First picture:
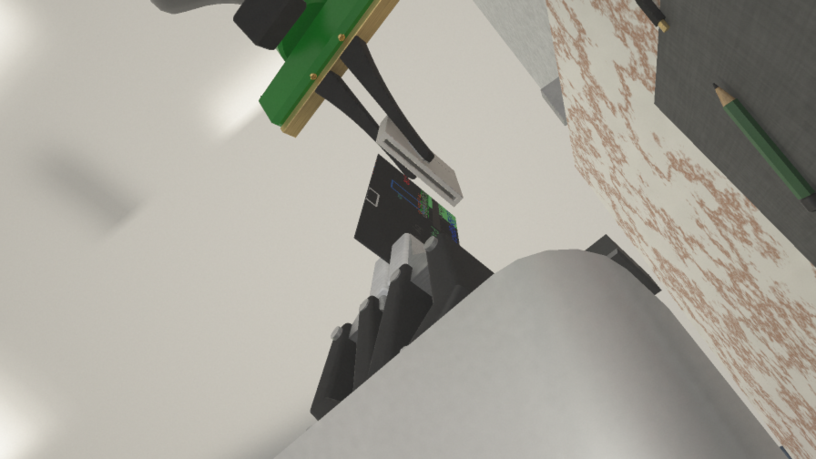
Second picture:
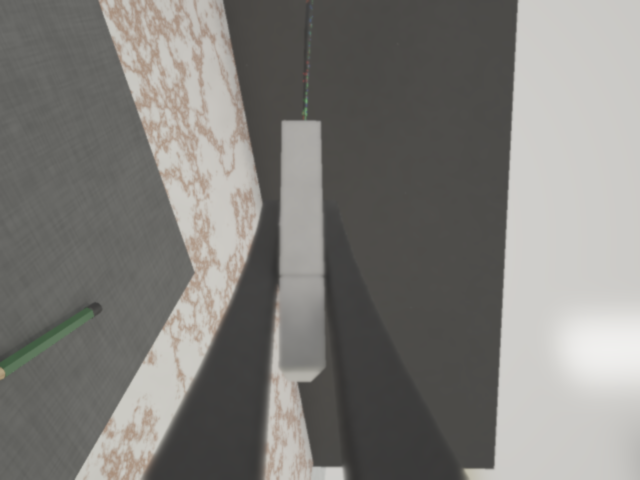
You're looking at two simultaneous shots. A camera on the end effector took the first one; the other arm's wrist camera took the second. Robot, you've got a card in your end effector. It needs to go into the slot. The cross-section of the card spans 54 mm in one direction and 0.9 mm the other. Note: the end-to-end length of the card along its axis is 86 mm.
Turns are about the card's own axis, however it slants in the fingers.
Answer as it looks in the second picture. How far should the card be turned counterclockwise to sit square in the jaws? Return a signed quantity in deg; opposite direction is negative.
0
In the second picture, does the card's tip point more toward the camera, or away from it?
Toward
